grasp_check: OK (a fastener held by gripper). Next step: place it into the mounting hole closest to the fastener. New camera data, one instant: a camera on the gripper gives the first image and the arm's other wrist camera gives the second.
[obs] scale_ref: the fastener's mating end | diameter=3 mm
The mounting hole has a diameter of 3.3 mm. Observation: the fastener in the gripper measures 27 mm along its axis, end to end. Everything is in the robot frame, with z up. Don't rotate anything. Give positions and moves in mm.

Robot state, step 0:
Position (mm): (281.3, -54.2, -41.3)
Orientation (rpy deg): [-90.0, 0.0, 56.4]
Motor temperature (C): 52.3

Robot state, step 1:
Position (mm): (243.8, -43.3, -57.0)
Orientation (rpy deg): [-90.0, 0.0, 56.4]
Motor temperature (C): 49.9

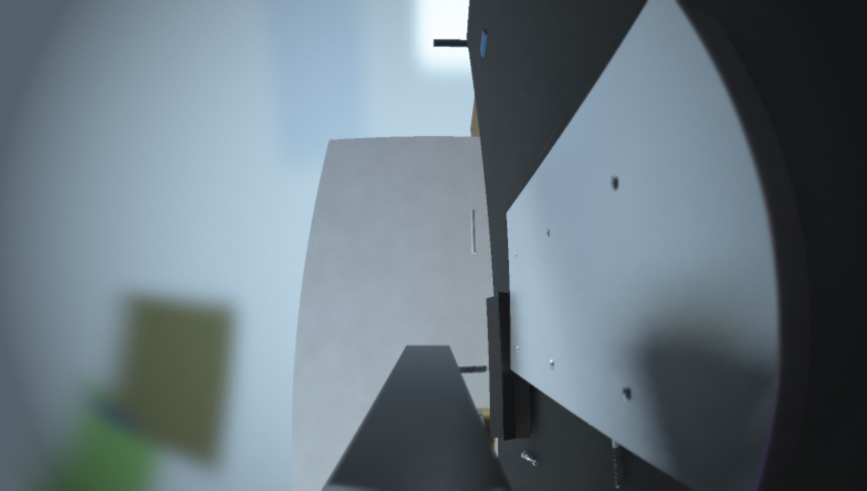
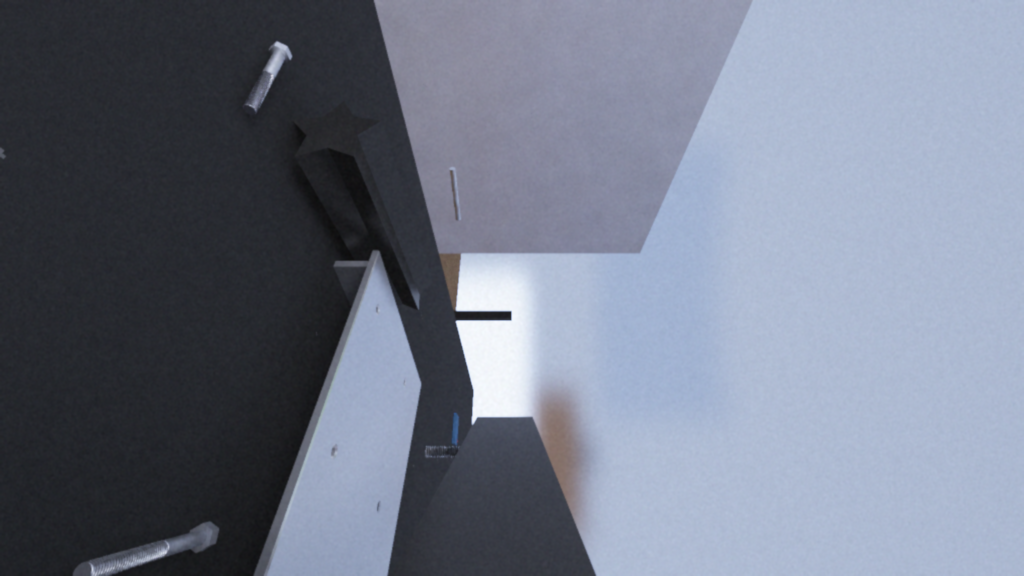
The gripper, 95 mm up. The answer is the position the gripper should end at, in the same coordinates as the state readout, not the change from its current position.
(243.8, -43.3, 38.0)
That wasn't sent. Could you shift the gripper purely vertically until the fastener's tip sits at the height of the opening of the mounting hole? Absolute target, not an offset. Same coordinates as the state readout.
(243.8, -43.3, -82.9)
